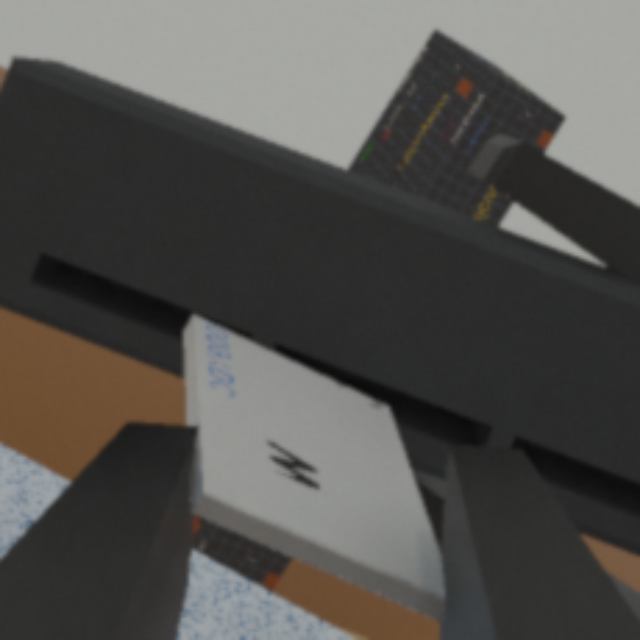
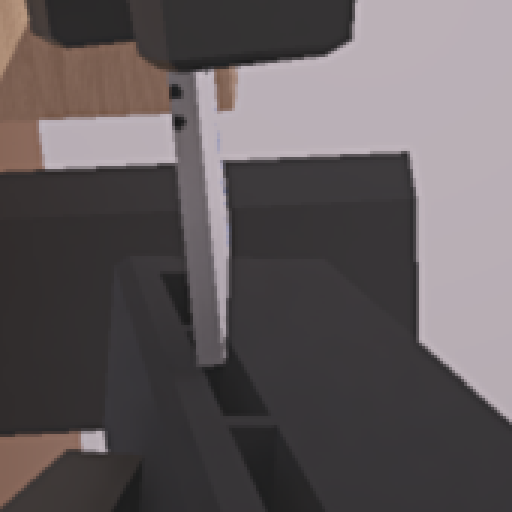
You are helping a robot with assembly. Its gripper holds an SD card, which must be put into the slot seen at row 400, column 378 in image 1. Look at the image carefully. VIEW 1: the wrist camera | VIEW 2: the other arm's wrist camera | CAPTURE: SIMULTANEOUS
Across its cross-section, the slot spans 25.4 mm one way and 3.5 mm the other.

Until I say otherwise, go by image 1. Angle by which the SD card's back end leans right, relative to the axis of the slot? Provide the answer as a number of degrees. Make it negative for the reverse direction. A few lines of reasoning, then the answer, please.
Leading end at [288, 369]
30 mm back along its center line: [324, 544]
If it were straight, that would be at [260, 449]
The difference has a component of 63.4 px right
At about 12.13 px/mm, that's 63.4 / 12.13 = 5.2 mm
Its back end leans asin(5.2 / 30) = 10° that way, so its leading end points left
Final answer: 10
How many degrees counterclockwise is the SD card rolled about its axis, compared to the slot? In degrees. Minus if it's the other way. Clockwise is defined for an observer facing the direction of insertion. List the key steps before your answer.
Across its leading end, its midline runs from [188, 322] to [383, 414]
Matched to the slot, that would run from [181, 338] to [391, 399]
So it's rolled about 9° clockwise
Final answer: -9
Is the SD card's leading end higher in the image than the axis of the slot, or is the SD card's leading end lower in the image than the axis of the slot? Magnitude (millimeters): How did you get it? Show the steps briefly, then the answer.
Leading end at [288, 369], slot at [378, 400]
Gap along the axis ≈ 3.7 mm
Pushed straight in, it lands at [290, 361]
Its miss has a component of 37.7 px up in the image
Scale that way ≈ 9.51 px/mm
Offset = 37.7 / 9.51 = 4.0 mm
Final answer: higher, 4.0 mm
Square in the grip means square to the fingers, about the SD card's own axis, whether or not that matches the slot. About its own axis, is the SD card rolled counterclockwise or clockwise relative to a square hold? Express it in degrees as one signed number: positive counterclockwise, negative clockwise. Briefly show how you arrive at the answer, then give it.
Across its leading end, its midline runs from [188, 322] to [383, 414]
Square in the fingers, that would run from [174, 370] to [398, 368]
So it's rolled about 26° clockwise
Final answer: -26
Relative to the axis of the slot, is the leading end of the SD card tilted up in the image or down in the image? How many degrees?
up, 15 deg
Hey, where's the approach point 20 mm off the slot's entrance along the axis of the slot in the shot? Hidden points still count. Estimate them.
[377, 452]
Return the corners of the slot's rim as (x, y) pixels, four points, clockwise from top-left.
[275, 342], [493, 426], [482, 458], [263, 373]
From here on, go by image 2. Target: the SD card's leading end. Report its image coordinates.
[215, 295]
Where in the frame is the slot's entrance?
[223, 368]
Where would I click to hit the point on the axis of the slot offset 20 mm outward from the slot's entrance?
[239, 120]
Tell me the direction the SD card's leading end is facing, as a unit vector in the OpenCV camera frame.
[0.06, 0.97, 0.25]
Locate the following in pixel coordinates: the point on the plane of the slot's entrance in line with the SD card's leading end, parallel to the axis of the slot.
[212, 338]
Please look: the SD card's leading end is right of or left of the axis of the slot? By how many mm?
left, 1.1 mm
